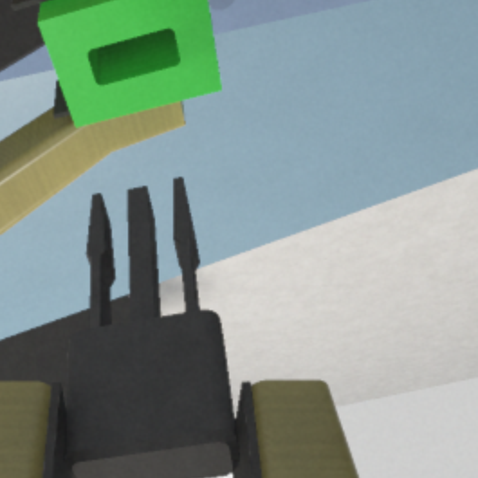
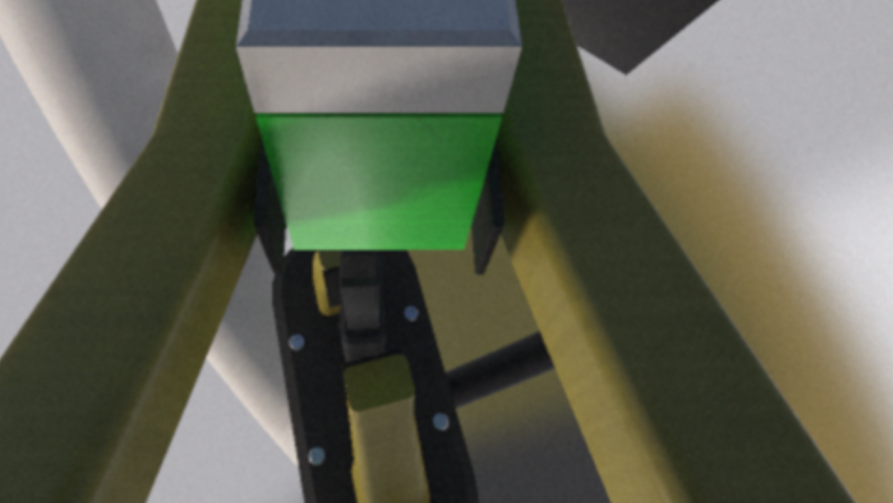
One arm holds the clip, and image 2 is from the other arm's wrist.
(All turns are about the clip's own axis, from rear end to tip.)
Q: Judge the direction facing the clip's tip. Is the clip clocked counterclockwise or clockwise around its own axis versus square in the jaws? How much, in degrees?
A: clockwise, 11.2°

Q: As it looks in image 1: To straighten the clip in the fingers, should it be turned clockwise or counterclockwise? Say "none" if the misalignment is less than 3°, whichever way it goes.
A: clockwise

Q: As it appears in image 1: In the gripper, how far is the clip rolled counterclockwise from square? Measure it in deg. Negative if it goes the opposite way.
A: 11.2

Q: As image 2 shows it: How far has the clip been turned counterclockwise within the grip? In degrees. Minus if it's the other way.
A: -11.2

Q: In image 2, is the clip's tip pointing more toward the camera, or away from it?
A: toward
